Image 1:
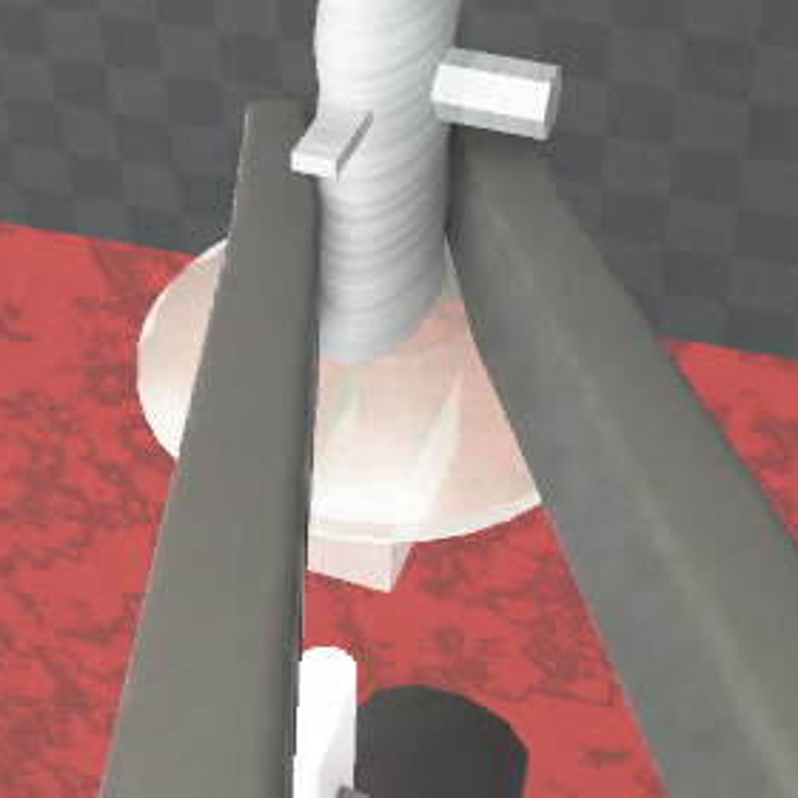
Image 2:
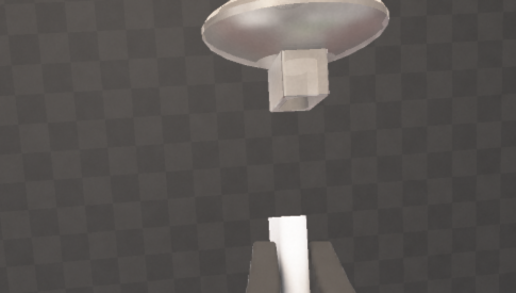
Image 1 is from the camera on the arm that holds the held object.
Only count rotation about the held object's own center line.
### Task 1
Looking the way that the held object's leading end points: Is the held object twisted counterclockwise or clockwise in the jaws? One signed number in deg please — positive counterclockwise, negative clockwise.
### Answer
-25

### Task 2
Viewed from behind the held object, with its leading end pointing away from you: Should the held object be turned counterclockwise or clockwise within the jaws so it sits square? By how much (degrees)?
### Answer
Counterclockwise, 25°
